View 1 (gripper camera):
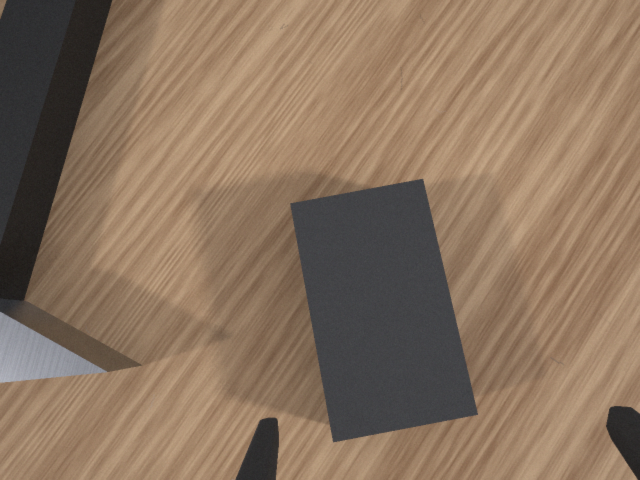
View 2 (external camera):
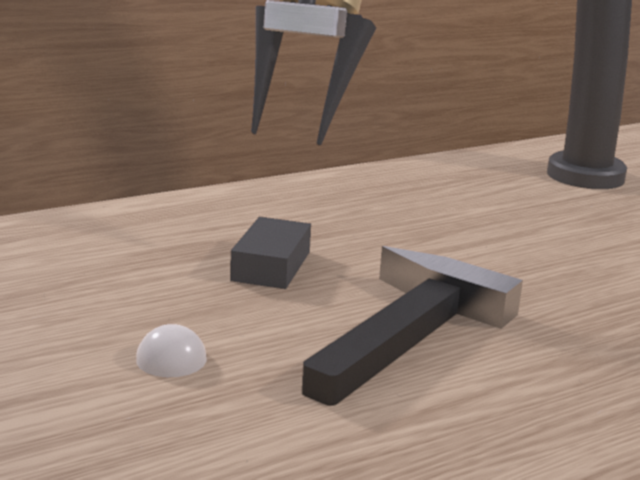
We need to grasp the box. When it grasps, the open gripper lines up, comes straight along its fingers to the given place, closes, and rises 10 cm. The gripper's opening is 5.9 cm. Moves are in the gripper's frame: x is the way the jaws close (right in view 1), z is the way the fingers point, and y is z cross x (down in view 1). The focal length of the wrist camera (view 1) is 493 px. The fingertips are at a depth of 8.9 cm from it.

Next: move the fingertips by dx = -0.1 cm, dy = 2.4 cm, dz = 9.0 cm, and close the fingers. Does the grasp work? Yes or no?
Yes
